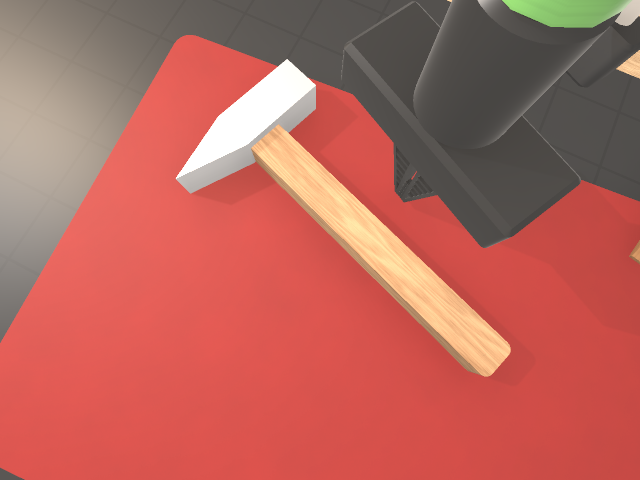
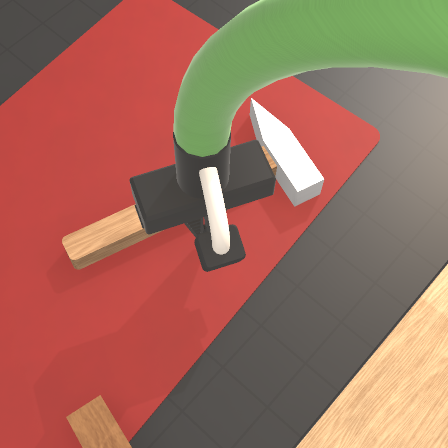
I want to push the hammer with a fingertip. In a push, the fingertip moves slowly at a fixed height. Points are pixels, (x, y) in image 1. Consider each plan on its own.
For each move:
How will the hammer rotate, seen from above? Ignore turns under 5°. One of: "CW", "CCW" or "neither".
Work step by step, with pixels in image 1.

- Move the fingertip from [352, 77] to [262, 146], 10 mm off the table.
Center of mass: [268, 136]
Looking along the push, its line passes 1 mm left of the center of mass.
That leaves almost no lever to turn it.
Answer: neither

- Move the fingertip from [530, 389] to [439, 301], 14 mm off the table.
Center of mass: [268, 136]
Looking along the push, its line passes 1 mm right of the center of mass.
That leaves almost no lever to turn it.
Answer: neither

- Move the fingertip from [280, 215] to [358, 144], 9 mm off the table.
Center of mass: [268, 136]
Looking along the push, its line passes 50 mm right of the center of mass.
Pushing on the right turns it counterclockwise.
Answer: CCW

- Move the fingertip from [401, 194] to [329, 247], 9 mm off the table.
Center of mass: [268, 136]
Looking along the push, its line passes 95 mm left of the center of mass.
Pushing on the left turns it clockwise.
Answer: CW

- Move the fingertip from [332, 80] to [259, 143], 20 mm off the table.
Center of mass: [268, 136]
Looking along the push, its line passes 1 mm left of the center of mass.
That leaves almost no lever to turn it.
Answer: neither
